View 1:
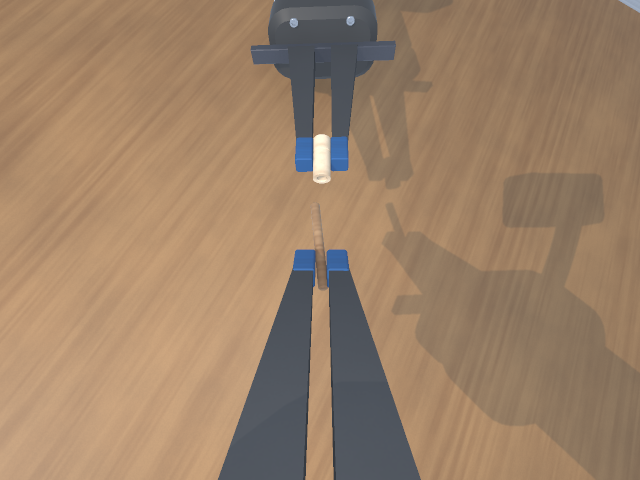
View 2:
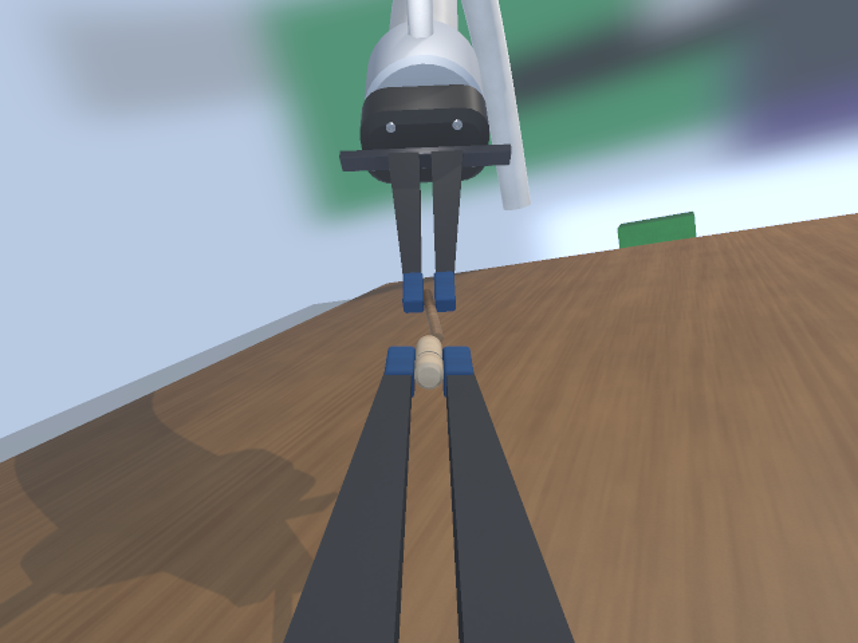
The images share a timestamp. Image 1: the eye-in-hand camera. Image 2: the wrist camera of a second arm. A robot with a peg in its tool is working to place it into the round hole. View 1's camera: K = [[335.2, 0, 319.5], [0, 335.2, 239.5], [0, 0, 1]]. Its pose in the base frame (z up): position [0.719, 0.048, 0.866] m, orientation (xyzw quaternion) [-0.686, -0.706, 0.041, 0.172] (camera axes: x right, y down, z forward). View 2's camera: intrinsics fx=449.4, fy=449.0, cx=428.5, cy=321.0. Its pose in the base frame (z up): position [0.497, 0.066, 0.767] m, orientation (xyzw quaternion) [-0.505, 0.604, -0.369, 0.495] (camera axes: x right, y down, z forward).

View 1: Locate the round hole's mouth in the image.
[321, 178]

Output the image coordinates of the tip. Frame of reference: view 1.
[315, 204]

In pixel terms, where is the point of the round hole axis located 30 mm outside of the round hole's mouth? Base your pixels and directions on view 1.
[321, 236]

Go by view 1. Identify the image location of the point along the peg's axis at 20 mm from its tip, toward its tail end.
[318, 240]

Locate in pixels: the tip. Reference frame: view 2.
[437, 339]

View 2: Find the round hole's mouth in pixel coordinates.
[429, 347]

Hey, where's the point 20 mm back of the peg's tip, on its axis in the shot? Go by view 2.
[432, 315]

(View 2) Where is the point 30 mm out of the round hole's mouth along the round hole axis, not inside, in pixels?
[429, 320]

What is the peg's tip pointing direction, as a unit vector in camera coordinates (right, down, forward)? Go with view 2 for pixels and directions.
[0.10, 0.45, -0.89]

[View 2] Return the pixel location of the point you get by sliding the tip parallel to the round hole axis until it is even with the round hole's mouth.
[438, 352]

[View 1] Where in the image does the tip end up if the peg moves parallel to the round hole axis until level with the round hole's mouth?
[315, 180]

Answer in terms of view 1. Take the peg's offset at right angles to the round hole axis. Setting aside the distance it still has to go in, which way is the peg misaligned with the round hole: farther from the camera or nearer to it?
Farther

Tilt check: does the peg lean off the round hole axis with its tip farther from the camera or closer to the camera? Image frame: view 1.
farther

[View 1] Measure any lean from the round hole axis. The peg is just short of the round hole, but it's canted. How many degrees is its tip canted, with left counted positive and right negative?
+5°

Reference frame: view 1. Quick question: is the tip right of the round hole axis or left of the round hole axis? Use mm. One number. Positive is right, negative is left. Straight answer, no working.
-3.2

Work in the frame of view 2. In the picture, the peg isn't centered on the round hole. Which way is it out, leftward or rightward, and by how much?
Rightward, 3.2 mm

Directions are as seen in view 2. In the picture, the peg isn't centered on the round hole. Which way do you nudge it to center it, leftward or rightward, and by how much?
Leftward, 3.2 mm
